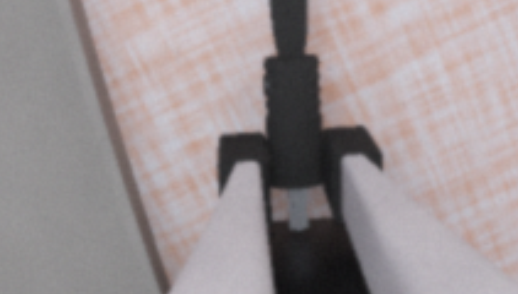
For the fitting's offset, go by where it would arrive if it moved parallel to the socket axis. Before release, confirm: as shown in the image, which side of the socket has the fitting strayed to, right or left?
Right

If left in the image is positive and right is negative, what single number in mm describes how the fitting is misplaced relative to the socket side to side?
-7.6 mm
